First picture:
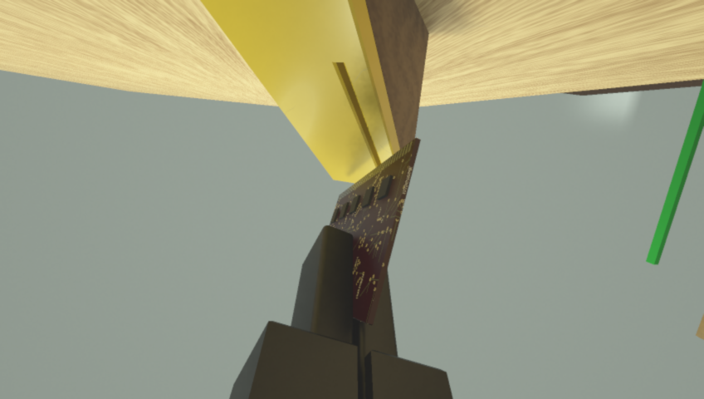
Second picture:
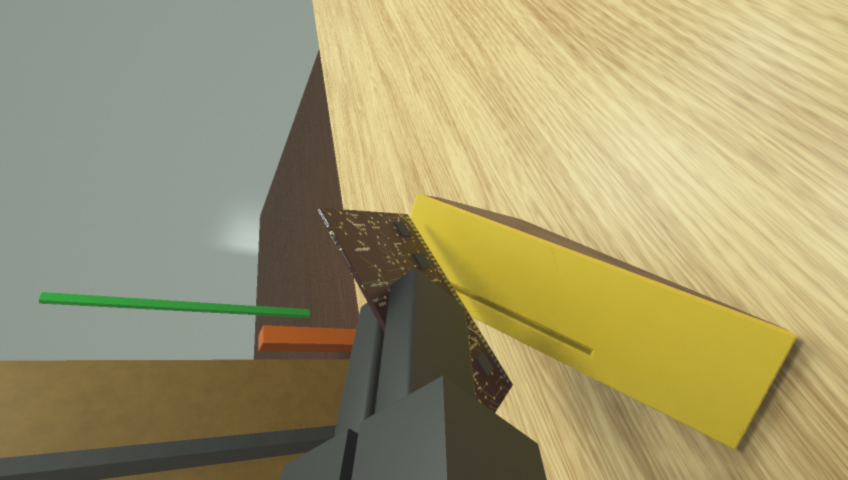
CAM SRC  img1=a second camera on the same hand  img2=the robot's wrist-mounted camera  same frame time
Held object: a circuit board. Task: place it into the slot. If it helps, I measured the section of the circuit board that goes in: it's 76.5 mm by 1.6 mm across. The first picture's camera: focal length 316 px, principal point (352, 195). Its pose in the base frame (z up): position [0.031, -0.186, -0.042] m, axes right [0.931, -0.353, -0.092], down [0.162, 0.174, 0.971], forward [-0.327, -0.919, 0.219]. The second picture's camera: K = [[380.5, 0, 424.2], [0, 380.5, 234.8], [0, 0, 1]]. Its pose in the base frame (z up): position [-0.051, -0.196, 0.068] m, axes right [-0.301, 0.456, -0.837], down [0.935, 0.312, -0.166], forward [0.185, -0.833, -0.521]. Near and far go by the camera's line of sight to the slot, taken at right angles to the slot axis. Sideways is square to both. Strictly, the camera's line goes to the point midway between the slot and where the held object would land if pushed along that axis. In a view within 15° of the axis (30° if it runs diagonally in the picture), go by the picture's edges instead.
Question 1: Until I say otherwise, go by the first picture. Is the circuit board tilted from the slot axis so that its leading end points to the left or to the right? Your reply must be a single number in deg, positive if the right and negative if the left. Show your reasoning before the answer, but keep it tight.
Leading end at (369, 174)
20 mm back along its center line: (354, 220)
If it were straight, that would be at (356, 221)
The difference has a component of 1.3 px to the left
At about 2.61 px/mm, that's 1.3 / 2.61 = 0.5 mm
Its tail end leans asin(0.5 / 20) = 1° that way, so its leading end points to the right
Answer: 1
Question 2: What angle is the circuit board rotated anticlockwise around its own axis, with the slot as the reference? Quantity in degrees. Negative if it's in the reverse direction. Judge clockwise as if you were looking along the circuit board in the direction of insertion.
-35
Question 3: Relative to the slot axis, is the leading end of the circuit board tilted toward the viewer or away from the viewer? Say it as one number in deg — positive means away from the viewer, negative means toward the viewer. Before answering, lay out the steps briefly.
If it were straight, the circuit board would be seen about 68° from end-on
It's seen about 67° from end-on
Its tail end leans 68 - 67 = 1° toward the viewer, so its leading end points away from the viewer
Answer: 1
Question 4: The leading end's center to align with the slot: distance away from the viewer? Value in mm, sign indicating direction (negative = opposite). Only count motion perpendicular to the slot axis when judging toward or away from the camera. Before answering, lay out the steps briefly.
The first picture: leading end at (369, 174), slot at (368, 140)
The second picture: leading end at (456, 295), slot at (491, 305)
Let g be the gap along the axis, d the offset away from the first picture's camera, and s the offset to the right in the first picture
s ≈ 3.7 mm
In the first picture it looks 13.0 mm out along the axis: 0.88 g + 0.47 d - 0.01 s = 13.0
In the second picture it looks -10.4 mm across the axis (down is positive): -0.96 d + 0.29 s = -10.4
Solving: g = 8.4 mm, d = 12.0 mm
Answer: -12.0
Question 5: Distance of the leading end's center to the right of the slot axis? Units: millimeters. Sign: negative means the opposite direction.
3.7
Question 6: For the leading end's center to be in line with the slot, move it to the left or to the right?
left
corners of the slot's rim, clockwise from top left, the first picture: (336, 67), (343, 67), (386, 181), (382, 180)
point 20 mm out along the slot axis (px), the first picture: (354, 188)
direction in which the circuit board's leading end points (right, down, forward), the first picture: [0.29, -0.90, 0.32]
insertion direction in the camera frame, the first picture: [0.26, -0.92, 0.30]
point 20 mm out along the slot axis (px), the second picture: (473, 316)
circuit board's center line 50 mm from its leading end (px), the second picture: (387, 323)
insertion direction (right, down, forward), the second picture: [0.47, -0.02, 0.88]
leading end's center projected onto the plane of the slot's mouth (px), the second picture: (464, 291)
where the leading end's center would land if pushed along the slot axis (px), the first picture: (374, 156)
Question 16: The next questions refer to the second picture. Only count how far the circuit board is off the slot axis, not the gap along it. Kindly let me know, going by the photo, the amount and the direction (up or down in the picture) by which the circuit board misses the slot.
Up, 9.8 mm
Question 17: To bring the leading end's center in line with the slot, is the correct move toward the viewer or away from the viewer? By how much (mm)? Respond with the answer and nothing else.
toward, 7.9 mm
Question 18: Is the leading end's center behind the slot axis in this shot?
yes
